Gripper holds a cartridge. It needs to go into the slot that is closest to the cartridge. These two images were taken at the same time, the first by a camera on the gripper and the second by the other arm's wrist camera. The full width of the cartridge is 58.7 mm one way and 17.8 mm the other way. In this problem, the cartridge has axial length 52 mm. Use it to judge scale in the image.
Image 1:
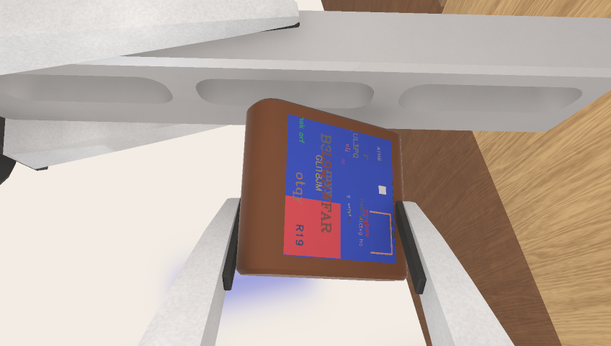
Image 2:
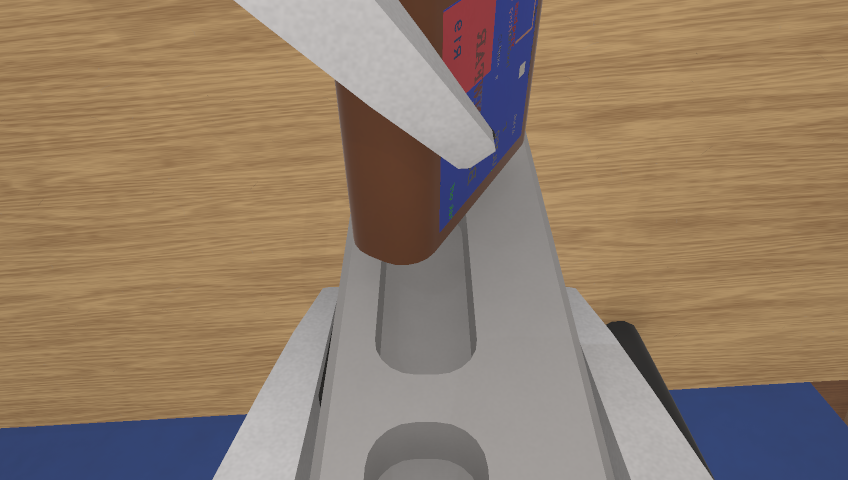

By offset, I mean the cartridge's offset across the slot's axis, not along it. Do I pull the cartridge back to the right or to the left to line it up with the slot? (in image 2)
left

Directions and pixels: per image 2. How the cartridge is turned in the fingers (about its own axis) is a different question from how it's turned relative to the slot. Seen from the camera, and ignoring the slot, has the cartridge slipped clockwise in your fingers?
Yes

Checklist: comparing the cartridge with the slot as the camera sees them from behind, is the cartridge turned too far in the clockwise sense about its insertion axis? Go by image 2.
Yes

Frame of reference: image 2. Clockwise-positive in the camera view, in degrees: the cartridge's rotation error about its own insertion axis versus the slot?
30°

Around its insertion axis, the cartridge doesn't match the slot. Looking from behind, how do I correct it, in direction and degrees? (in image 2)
Counter-clockwise by 30°

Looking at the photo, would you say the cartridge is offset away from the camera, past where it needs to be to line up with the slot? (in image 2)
Yes

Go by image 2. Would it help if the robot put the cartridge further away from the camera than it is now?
No

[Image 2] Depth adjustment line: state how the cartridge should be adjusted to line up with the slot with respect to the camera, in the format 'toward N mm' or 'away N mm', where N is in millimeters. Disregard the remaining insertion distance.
toward 15.4 mm
